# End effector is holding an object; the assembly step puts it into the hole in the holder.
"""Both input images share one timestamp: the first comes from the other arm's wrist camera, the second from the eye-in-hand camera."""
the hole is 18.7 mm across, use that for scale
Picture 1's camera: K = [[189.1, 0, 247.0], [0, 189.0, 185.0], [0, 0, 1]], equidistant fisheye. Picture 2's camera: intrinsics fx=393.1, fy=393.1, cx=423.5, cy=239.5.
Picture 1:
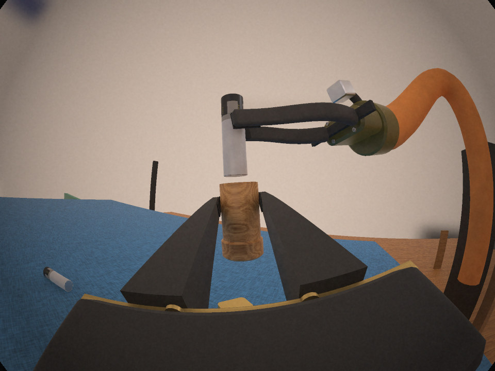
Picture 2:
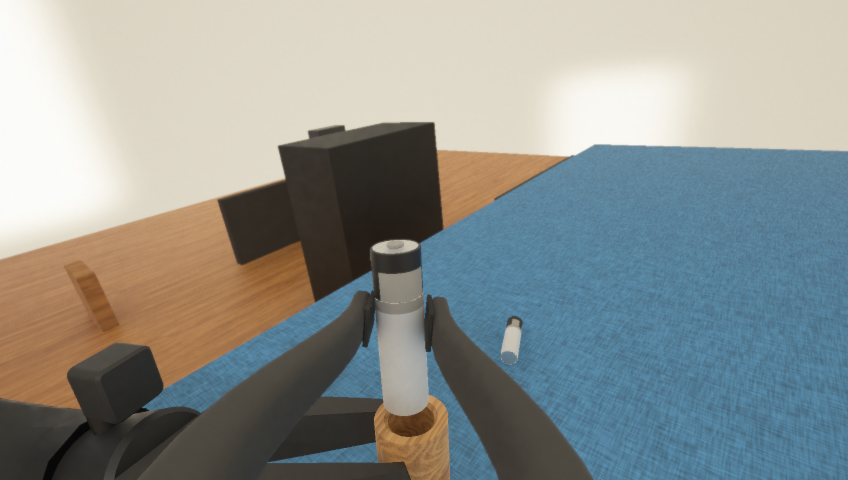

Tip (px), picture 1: (235, 176)
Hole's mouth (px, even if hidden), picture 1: (238, 183)
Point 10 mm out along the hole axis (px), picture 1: (237, 170)
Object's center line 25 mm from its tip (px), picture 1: (234, 143)
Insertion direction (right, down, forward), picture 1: [0.06, 1.00, -0.03]
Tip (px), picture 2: (406, 400)
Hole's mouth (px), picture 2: (411, 416)
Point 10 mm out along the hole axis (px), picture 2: (409, 395)
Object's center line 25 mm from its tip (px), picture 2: (402, 345)
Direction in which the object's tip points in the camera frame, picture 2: [0.05, 0.96, 0.27]
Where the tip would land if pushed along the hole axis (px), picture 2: (407, 412)
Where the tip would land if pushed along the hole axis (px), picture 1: (236, 183)

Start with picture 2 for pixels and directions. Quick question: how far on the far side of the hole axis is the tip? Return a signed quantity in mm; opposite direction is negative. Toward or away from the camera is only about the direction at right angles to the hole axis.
3

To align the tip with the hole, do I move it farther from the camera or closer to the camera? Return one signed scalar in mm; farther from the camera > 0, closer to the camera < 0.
-3

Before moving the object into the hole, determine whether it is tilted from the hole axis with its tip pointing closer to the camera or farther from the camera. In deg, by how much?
0°

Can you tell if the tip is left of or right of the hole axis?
Left

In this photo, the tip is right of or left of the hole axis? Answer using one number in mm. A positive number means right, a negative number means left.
-1

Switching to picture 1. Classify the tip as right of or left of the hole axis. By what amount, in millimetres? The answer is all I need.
2 mm left

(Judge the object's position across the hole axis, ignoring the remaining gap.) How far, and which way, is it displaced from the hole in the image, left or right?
2 mm left
